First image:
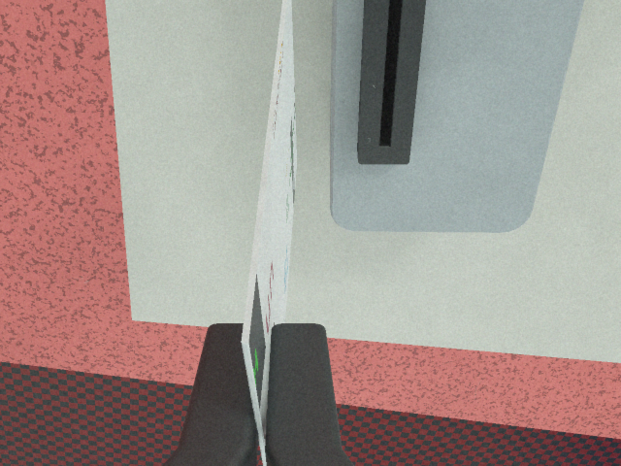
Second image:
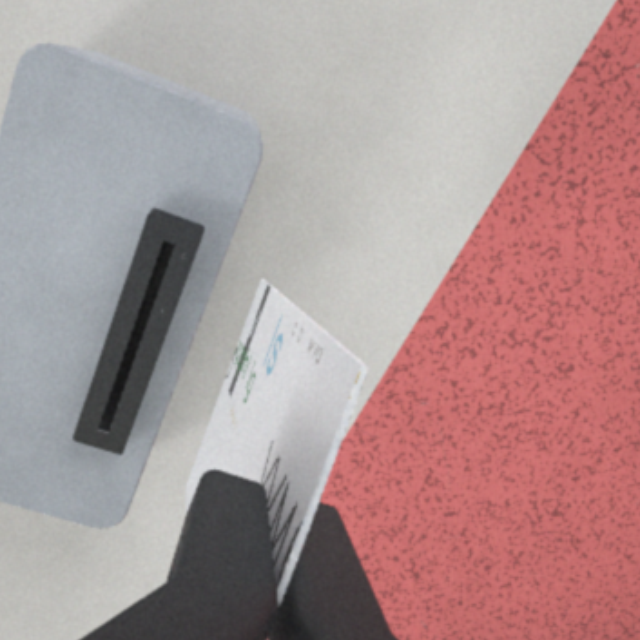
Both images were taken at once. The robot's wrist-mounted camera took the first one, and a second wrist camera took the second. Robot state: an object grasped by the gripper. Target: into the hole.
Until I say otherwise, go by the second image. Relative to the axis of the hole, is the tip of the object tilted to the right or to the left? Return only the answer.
Left

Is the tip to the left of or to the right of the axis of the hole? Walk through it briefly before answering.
Tip at [225, 383], hole at [134, 341]
Gap along the axis ≈ 12.5 mm
Pushed straight in, it lands at [226, 361]
Its miss has a component of 94.4 px to the right
Scale that way ≈ 3.88 px/mm
Offset = 94.4 / 3.88 = 24.3 mm
Final answer: Right

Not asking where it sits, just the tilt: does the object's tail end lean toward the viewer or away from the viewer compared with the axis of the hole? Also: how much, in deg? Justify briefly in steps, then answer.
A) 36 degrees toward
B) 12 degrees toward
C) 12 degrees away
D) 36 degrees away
If it were straight, the object would be seen about 28° from end-on
It's seen about 16° from end-on
Its tail end leans 28 - 16 = 12° toward the viewer, so its tip points away from the viewer
Final answer: B
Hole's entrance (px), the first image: [392, 47]
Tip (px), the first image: [292, 78]
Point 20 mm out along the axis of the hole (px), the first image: [399, 81]
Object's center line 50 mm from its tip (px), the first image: [277, 246]
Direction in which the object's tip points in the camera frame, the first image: [0.04, -0.77, 0.63]
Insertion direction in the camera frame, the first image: [0.02, -0.61, 0.80]
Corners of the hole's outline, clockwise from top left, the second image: [163, 241], [174, 245], [108, 432], [97, 429]
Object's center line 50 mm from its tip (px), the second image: [244, 467]
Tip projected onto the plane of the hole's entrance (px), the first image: [294, 57]

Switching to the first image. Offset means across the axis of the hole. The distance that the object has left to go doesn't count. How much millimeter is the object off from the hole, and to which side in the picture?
24.3 mm to the left

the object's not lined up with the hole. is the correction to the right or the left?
to the right

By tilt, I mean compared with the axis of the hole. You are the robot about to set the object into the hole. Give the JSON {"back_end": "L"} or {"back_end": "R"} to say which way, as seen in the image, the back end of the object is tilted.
{"back_end": "L"}
